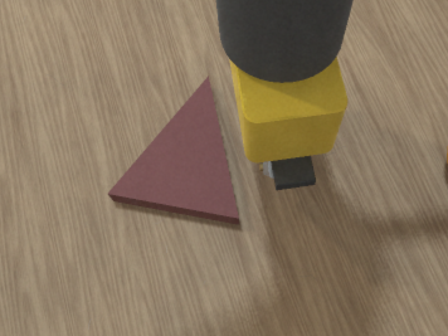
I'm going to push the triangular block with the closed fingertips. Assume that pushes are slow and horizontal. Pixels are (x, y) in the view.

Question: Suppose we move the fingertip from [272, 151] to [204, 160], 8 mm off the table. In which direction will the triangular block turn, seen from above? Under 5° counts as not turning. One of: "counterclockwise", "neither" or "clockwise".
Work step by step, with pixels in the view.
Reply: In the view, it goes mostly left.
The center of mass is at [186, 163].
The push's line passes through the center of mass.
Pushing left, through the center of mass, slides it with almost no turn.
Answer: neither
